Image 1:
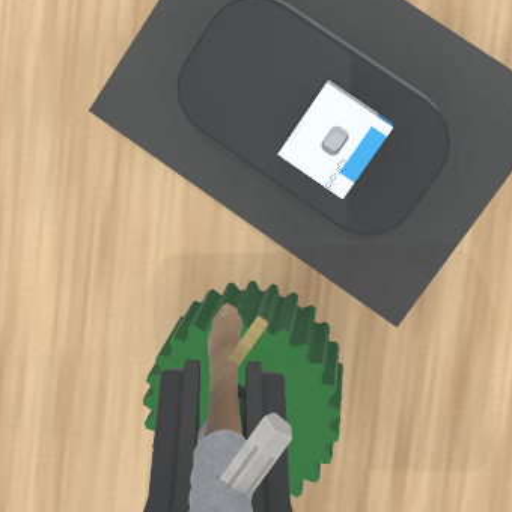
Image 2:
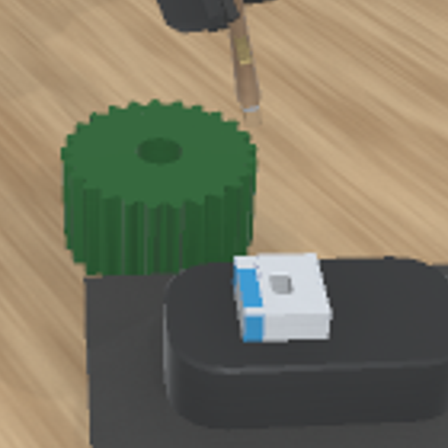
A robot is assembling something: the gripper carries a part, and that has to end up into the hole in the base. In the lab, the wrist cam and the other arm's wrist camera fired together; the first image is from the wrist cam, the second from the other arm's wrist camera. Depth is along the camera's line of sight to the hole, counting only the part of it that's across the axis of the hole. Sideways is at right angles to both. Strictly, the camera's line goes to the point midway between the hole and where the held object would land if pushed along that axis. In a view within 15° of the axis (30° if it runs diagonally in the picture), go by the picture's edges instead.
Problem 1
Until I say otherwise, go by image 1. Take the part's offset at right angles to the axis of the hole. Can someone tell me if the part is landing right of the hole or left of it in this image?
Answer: It's landing left of it.

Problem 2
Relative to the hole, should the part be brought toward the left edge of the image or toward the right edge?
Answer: It should be brought toward the right edge.

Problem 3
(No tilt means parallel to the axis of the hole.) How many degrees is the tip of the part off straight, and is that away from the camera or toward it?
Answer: 3°, toward the camera

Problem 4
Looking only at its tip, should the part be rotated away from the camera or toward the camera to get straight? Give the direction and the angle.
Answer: Away from the camera, 3°

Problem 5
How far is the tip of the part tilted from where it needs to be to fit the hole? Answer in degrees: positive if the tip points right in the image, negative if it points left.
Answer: -11°

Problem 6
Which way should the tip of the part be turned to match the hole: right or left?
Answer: Right

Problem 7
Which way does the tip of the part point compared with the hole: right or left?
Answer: Left

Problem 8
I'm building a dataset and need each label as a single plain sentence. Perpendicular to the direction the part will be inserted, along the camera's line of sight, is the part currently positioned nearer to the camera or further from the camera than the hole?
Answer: It is positioned further from the camera.

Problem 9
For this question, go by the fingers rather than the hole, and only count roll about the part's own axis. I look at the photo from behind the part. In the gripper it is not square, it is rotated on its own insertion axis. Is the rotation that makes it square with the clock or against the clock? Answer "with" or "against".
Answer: against

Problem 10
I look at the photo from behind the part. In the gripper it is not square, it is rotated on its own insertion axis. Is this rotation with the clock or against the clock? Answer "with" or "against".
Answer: with

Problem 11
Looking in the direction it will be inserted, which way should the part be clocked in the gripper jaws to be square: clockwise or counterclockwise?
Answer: Counterclockwise
